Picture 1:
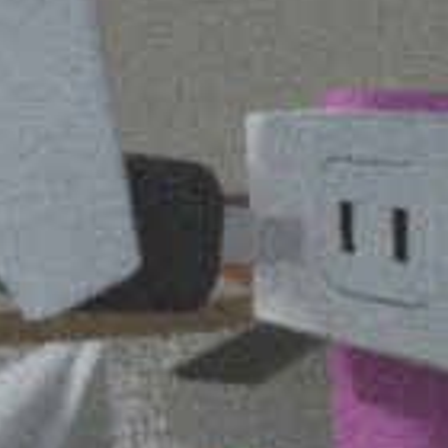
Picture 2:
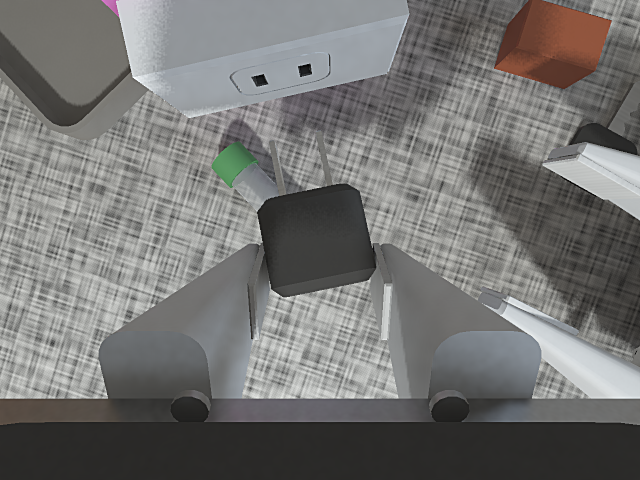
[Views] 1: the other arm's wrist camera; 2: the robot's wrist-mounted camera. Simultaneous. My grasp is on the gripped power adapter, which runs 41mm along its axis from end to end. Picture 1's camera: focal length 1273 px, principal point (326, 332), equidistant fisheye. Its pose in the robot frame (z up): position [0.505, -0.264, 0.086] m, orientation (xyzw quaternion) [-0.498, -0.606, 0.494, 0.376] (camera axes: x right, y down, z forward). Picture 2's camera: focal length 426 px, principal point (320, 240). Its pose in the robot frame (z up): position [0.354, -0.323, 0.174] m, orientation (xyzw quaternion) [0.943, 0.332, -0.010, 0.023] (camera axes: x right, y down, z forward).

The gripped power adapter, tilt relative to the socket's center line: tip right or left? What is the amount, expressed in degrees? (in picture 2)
0 degrees
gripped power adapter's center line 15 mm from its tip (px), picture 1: (187, 231)
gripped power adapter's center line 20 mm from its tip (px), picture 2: (310, 210)
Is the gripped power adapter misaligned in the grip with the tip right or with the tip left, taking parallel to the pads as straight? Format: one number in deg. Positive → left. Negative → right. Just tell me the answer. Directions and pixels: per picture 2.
11
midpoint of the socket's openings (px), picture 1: (372, 231)
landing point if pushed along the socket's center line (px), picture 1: (372, 220)
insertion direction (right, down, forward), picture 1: [0.79, -0.17, 0.59]
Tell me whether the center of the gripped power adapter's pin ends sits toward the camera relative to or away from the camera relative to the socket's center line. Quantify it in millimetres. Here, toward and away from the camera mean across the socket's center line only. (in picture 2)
2 mm toward
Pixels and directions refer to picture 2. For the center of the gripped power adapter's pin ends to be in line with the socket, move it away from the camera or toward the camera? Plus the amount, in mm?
2 mm away
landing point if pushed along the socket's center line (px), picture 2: (282, 73)
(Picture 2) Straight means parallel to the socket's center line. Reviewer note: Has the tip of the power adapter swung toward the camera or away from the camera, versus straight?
The tip has swung 9° away from the camera.
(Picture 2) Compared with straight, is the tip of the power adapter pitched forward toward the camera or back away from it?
The tip is pitched back away from the camera.
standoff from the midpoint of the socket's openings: 18 mm
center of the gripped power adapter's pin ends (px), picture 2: (295, 139)
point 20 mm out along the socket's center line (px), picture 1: (265, 248)
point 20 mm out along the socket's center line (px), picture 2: (297, 147)
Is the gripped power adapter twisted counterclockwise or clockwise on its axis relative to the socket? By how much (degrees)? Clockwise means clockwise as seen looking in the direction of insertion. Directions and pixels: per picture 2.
2 degrees clockwise
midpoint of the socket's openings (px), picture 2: (282, 75)
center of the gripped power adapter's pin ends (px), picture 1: (276, 235)
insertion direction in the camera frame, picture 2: [-0.21, -0.98, -0.03]
